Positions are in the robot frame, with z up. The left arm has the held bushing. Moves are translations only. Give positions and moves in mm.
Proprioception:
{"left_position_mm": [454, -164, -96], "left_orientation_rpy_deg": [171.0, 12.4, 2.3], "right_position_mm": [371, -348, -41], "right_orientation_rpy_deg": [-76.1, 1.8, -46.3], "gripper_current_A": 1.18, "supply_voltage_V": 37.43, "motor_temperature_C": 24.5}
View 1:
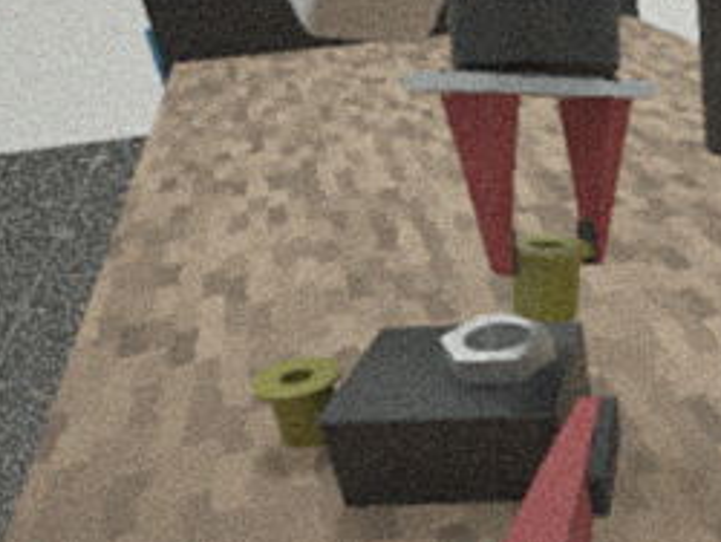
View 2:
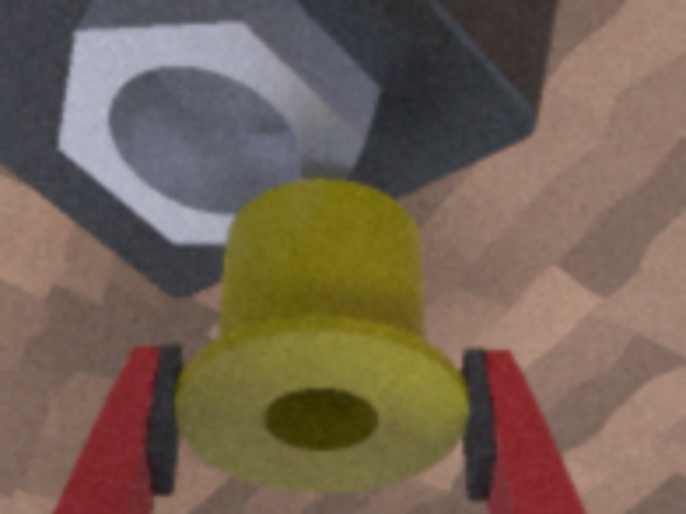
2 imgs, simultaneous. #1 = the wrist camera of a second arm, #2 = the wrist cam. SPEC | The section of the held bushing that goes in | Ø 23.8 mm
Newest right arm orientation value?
[-76.1, 1.8, -46.3]

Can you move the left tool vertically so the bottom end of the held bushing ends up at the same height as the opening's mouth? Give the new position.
[454, -164, -102]
